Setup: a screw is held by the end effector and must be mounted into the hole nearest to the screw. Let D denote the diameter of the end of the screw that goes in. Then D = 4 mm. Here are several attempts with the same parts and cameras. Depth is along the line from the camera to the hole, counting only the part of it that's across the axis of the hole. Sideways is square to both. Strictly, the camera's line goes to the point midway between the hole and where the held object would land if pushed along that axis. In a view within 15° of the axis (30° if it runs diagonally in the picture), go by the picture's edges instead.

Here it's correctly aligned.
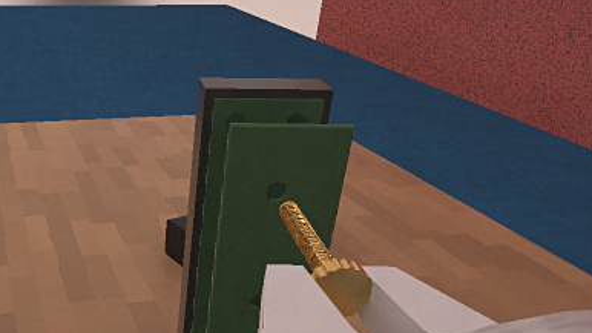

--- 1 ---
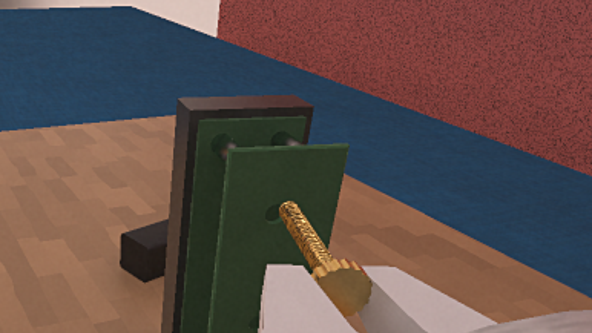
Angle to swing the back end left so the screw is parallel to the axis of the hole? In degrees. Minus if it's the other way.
-6.3
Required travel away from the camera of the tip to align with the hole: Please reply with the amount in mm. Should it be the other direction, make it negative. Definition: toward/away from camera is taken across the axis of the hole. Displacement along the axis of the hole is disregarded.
2.5
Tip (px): [288, 209]
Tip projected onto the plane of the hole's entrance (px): [277, 199]

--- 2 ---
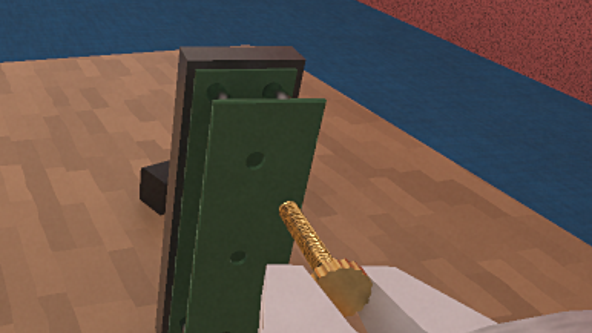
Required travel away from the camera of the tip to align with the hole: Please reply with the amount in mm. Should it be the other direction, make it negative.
1.0
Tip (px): [288, 209]
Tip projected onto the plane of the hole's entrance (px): [255, 156]

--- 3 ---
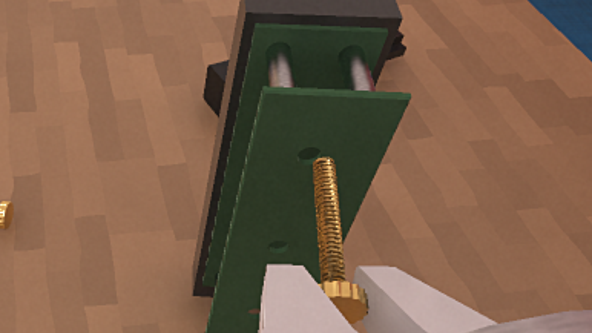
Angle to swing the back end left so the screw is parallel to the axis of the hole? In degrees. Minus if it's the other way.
-4.3
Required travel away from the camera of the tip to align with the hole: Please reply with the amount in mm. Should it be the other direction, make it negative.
1.0
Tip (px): [323, 163]
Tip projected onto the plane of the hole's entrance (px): [320, 149]

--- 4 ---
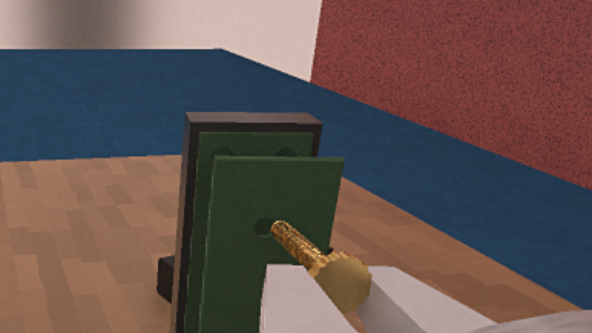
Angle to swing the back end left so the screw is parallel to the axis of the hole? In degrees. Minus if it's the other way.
2.0
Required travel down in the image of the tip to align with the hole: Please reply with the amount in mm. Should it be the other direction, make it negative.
-0.1
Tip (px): [279, 229]
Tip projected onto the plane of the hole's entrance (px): [279, 228]

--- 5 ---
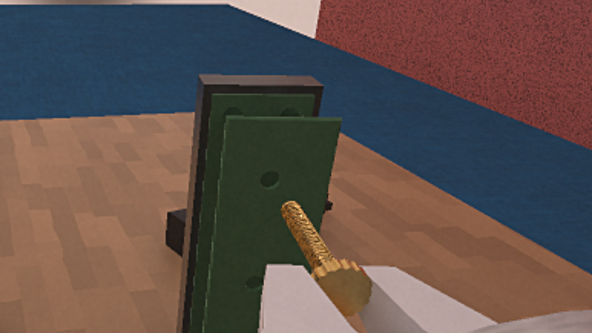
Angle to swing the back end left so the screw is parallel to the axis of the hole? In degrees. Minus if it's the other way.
-0.8
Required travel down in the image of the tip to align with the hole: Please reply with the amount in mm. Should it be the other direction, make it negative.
1.8
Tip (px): [290, 209]
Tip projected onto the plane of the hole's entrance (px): [267, 173]

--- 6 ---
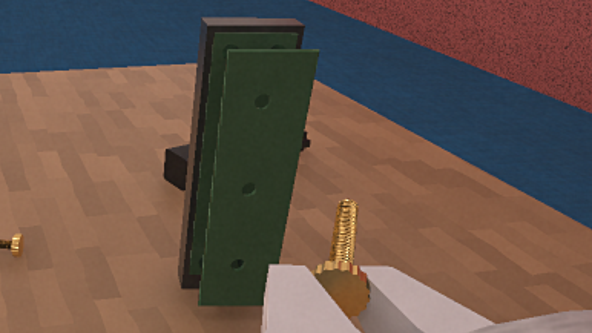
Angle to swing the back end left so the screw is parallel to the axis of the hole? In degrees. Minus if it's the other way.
-23.2
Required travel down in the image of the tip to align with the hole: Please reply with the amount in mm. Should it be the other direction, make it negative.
0.0
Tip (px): [347, 207]
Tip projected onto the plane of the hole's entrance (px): [263, 102]

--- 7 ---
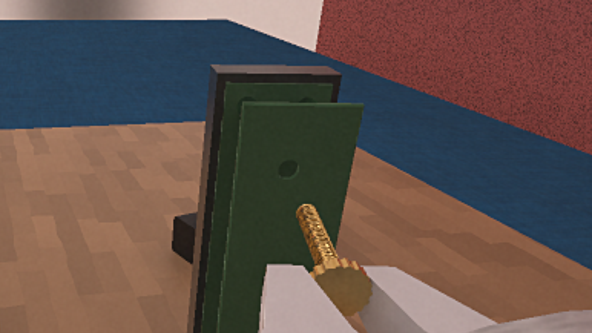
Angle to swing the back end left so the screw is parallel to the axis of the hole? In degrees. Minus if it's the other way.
-6.9
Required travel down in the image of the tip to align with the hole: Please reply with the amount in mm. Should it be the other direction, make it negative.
-3.7
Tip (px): [306, 212]
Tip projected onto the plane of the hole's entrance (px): [286, 185]
